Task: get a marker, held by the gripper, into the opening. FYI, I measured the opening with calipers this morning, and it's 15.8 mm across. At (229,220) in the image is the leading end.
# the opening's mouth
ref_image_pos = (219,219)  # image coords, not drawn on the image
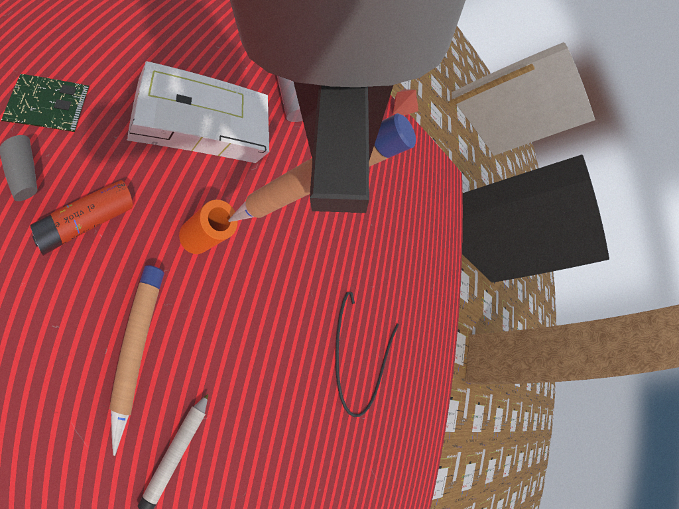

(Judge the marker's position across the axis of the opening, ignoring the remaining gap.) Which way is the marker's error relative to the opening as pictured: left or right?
Right
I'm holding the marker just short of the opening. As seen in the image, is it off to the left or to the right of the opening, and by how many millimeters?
To the right, 6.1 mm
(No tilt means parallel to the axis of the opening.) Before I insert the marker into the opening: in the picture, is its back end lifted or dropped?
Lifted
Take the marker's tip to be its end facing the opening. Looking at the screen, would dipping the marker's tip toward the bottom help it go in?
No
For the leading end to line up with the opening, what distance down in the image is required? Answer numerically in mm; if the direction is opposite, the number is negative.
-0.1
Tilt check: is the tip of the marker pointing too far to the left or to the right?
left
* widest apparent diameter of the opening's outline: 25 px
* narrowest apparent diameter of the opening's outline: 22 px
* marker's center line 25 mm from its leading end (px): (250,208)
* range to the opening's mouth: 21.4 cm
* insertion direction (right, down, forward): [-0.68, 0.20, 0.70]
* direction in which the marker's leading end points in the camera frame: [-0.74, 0.21, 0.64]
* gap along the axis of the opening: 1.7 mm
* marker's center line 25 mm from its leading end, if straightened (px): (247,208)
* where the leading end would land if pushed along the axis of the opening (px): (228,221)
